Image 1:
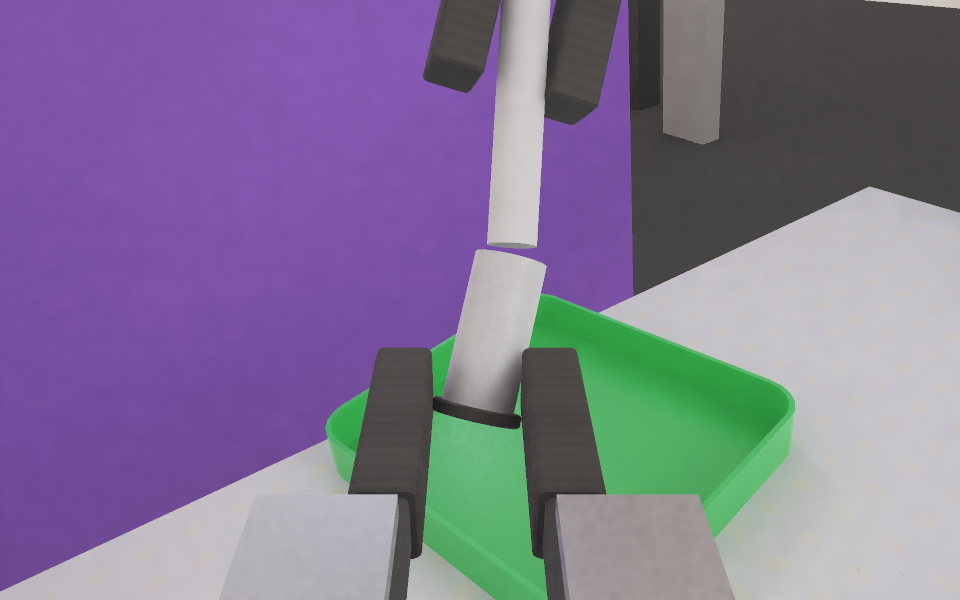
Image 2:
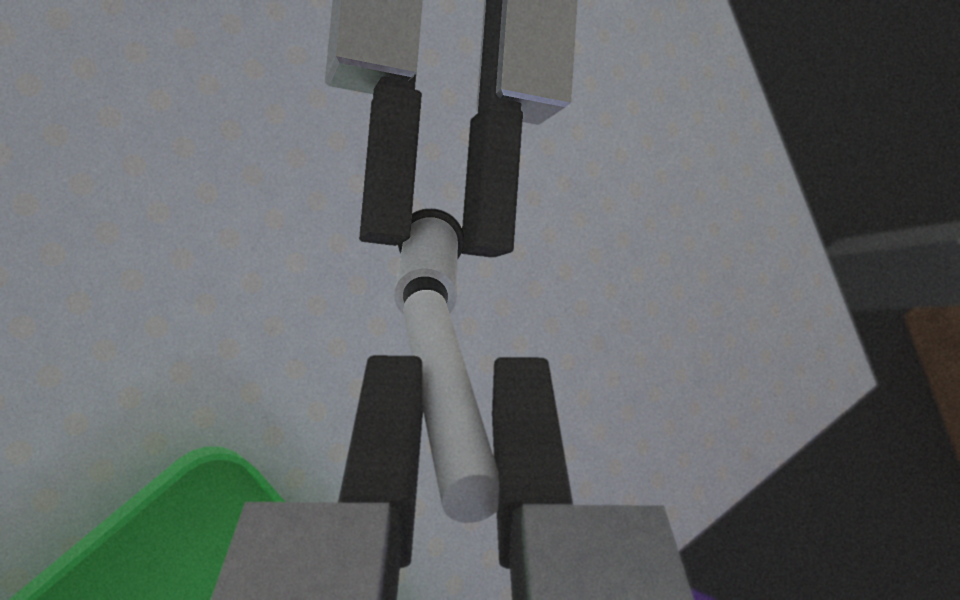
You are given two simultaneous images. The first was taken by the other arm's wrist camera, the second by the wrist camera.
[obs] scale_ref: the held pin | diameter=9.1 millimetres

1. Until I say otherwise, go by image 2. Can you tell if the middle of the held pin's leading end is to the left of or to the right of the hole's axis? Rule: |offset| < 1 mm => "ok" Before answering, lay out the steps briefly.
Tip at (425, 309), hole at (425, 296)
Gap along the axis ≈ 2.7 mm
Pushed straight in, it lands at (425, 302)
Its miss has a component of 0.9 px to the right
Scale that way ≈ 4.77 px/mm
Offset = 0.9 / 4.77 = 0.2 mm
Answer: ok
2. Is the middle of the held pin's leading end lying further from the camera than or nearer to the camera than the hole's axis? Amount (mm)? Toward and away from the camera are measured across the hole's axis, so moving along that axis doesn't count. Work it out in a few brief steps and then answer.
Image 2: tip at (425, 309), hole at (425, 296)
Image 1: tip at (511, 245), hole at (511, 259)
Let g be the gap along the axis, d the offset away from image 2's camera, and s the offset to the right in image 2
s ≈ 0.2 mm
In image 2 it looks 2.7 mm out along the axis: 0.48 g + 0.88 d = 2.7
In image 1 it looks 2.5 mm out along the axis: 0.99 g - 0.14 d + 0.02 s = 2.5
Solving: g = 2.7 mm, d = 1.6 mm
Answer: Further, 1.6 mm
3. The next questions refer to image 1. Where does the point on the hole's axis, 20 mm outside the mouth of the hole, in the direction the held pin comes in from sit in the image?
(535, 153)
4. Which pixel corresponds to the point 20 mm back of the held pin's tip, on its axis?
(518, 137)
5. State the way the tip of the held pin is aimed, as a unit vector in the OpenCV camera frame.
[-0.06, 1.00, -0.05]
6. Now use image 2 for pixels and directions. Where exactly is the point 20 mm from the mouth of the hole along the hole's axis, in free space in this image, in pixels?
(420, 348)
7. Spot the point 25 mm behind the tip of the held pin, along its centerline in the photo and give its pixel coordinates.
(442, 377)
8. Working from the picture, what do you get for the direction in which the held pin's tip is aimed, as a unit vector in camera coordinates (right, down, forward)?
[-0.18, -0.47, 0.87]
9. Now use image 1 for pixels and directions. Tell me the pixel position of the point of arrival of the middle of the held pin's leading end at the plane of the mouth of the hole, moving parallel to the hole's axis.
(508, 259)
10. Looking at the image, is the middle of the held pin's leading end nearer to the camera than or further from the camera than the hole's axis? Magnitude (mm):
Further, 1.5 mm
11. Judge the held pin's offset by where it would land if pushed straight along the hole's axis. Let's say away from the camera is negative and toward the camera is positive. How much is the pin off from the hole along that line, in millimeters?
-1.5 mm
